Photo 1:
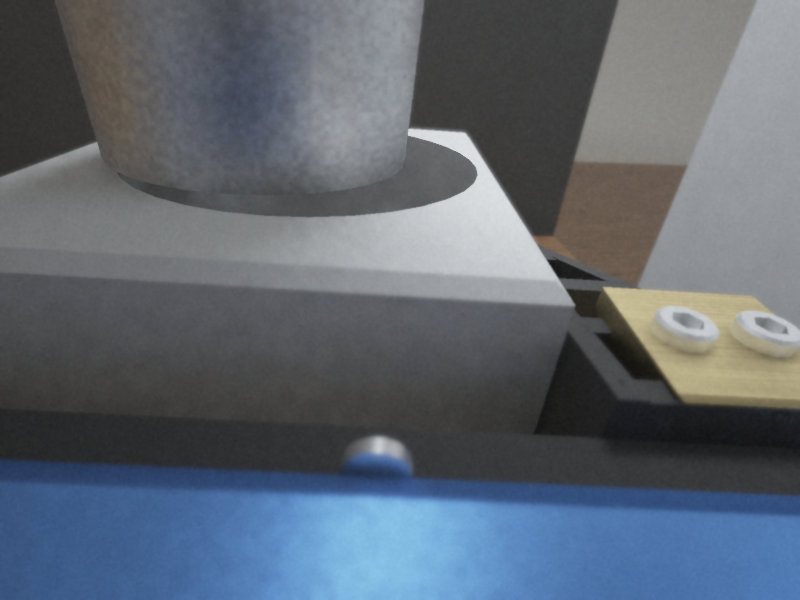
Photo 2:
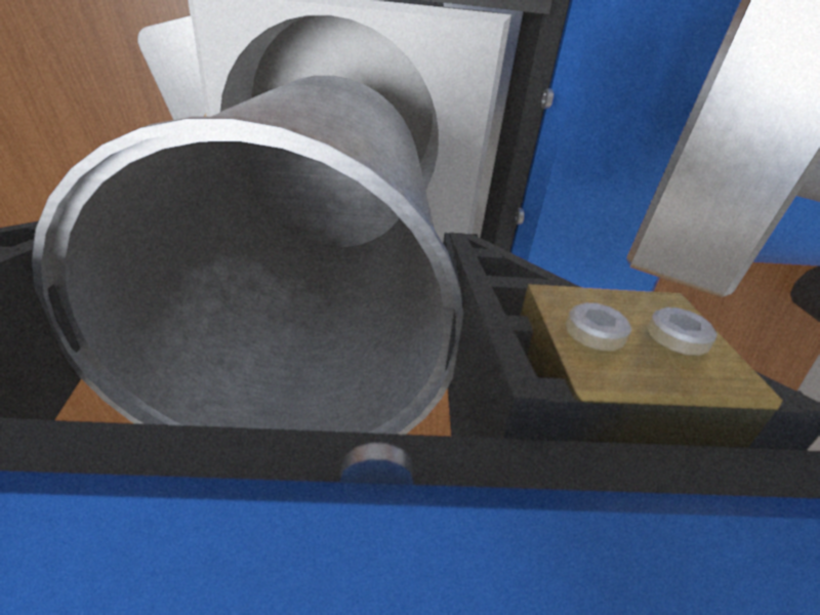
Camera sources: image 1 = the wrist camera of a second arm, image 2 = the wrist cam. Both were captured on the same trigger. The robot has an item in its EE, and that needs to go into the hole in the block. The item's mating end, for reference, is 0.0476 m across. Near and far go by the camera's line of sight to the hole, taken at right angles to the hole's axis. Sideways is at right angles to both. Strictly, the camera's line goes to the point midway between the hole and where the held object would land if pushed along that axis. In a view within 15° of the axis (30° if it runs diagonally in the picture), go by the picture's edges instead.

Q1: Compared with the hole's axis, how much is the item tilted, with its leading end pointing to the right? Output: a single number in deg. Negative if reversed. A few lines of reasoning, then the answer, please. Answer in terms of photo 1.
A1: Leading end at x=265, y=149
10 mm back along its center line: x=261, y=85
If it were straight, that would be at x=259, y=85
The difference has a component of 1.2 px to the right
At about 6.58 px/mm, that's 1.2 / 6.58 = 0.2 mm
Its tail end leans asin(0.2 / 10) = 1° that way, so its leading end points to the left
Answer: -1
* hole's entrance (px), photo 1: x=309, y=155
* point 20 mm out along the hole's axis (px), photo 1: x=304, y=18
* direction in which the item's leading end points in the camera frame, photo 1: [-0.08, 0.85, 0.52]
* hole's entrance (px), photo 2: x=331, y=142
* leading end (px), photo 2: x=332, y=171
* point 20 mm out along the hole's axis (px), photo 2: x=319, y=165
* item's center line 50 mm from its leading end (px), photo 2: x=296, y=252
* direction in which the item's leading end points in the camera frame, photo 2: [-0.01, -0.55, 0.83]
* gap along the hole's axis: 0.6 mm
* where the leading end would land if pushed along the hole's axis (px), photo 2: x=332, y=170
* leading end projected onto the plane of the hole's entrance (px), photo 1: x=265, y=153
